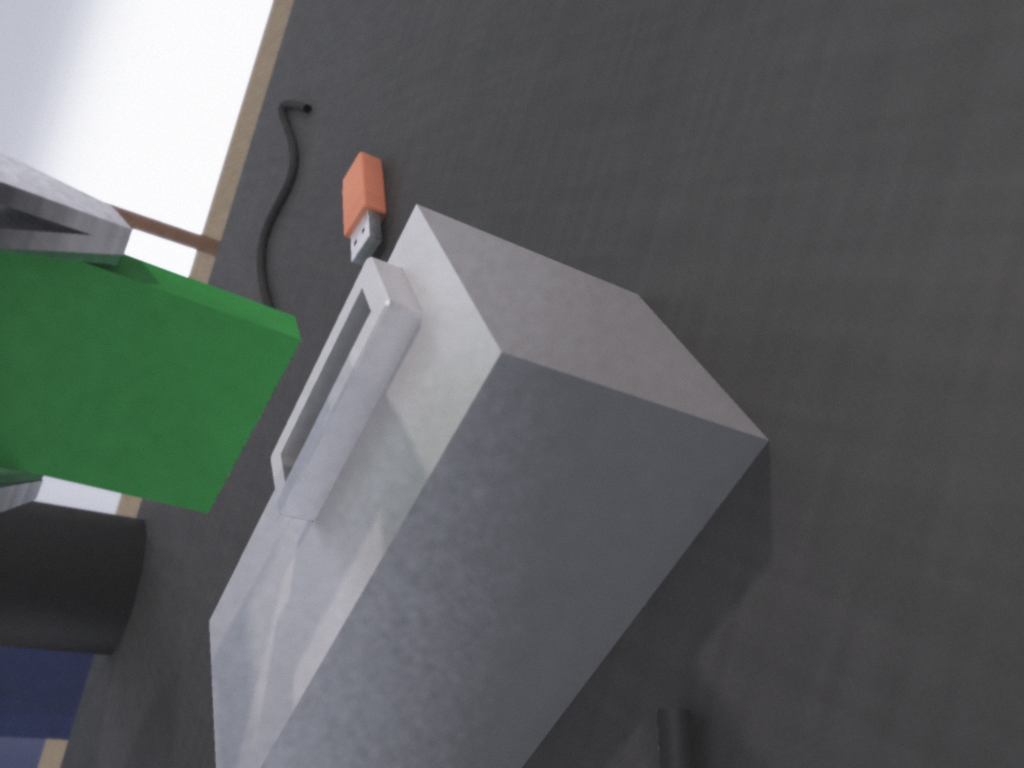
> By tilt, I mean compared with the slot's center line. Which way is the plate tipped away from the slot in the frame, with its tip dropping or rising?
dropping
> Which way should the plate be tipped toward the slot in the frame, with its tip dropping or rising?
rising
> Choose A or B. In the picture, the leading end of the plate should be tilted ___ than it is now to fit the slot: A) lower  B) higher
B
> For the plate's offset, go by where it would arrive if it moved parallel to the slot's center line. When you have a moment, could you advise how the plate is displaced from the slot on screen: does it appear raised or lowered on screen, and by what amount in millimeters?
Lowered, 7 mm
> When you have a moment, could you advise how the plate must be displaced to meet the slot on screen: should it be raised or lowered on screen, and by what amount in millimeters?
Raised, 7 mm
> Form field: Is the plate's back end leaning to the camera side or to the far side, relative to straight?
The back end leans 2° to the camera side.
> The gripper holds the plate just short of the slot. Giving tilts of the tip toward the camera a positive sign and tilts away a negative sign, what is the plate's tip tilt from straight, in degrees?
-2°
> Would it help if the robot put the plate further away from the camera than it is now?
Yes
